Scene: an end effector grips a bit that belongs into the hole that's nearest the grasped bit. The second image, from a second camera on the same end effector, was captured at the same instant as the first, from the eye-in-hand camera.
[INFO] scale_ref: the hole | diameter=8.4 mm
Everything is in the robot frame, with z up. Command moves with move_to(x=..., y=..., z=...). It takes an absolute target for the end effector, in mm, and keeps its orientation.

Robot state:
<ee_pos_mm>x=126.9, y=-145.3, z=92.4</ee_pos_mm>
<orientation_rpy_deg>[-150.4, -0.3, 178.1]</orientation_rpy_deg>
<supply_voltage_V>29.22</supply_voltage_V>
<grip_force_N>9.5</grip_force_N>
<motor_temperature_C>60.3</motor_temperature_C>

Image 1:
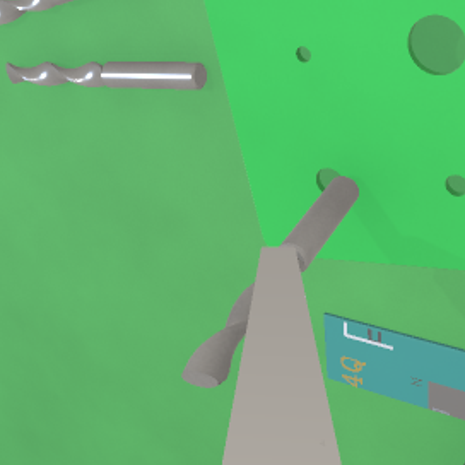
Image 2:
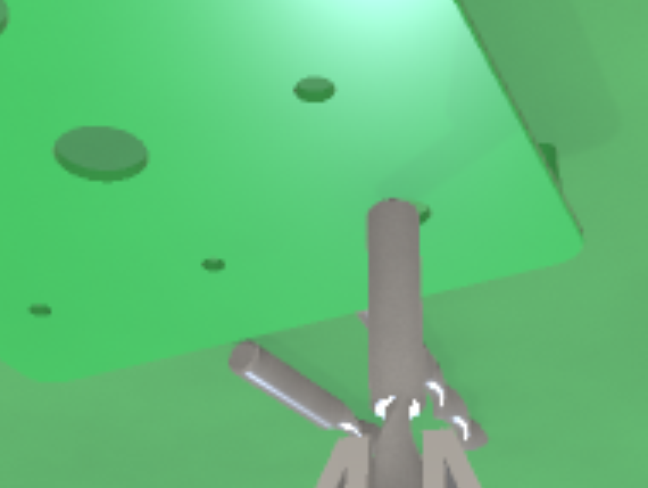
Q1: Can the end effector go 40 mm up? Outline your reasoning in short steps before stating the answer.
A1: Now at x=126.9, y=-145.3, z=92.4
Move by x=0.0, y=0.0, z=40.0
x: 126.9 + 0.0 = 126.9
y: -145.3 + 0.0 = -145.3
z: 92.4 + 40.0 = 132.4
Answer: move_to(x=126.9, y=-145.3, z=132.4)
